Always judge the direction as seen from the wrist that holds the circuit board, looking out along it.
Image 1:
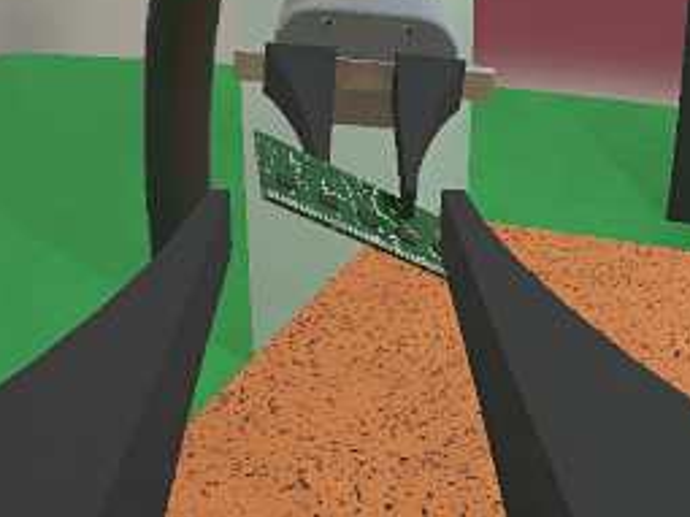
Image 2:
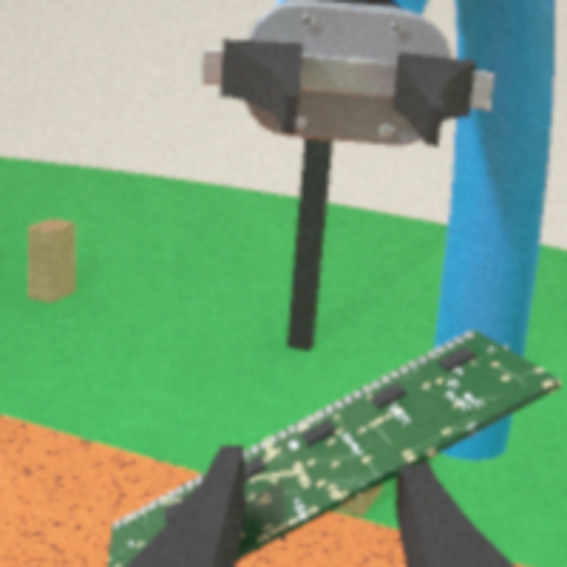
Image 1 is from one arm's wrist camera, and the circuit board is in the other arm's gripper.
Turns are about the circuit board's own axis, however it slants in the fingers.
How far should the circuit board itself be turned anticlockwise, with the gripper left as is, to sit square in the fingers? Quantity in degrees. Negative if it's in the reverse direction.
-27
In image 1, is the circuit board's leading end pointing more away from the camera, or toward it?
Toward
